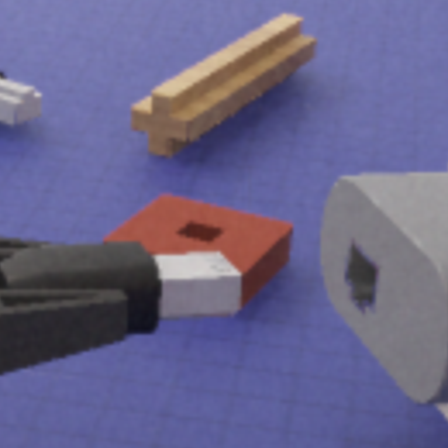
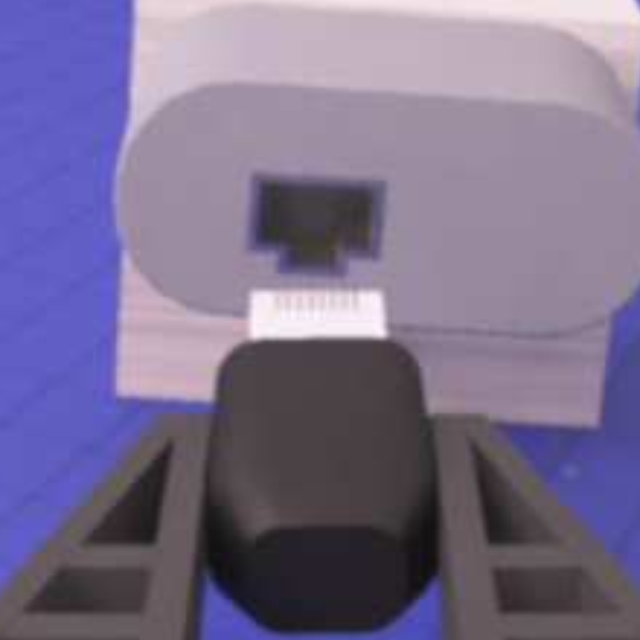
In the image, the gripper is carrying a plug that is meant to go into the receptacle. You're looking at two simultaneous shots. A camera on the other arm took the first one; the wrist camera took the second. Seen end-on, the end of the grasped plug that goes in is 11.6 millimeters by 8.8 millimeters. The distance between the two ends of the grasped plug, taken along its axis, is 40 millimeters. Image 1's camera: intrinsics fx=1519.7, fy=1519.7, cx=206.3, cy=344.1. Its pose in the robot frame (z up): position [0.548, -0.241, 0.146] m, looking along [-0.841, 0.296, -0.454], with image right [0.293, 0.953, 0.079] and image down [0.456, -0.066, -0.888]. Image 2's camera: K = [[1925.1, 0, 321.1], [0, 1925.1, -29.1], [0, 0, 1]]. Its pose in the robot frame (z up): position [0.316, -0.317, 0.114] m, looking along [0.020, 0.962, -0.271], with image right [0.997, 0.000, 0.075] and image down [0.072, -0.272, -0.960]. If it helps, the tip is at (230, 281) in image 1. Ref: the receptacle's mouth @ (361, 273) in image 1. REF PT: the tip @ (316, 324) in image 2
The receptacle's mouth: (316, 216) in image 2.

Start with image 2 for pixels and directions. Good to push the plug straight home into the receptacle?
Not yet. Twist the plug 4° clockwise, as seen from its rear end. Then slide it straight in.
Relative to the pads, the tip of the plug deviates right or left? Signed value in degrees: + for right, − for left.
-1
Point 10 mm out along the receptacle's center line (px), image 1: (309, 276)
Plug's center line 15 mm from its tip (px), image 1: (147, 286)
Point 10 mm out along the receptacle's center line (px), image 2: (315, 256)
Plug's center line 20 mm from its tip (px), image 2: (320, 436)
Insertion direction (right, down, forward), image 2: [0.00, -0.27, 0.96]
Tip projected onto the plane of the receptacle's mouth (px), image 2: (316, 216)
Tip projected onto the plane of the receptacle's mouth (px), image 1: (361, 273)
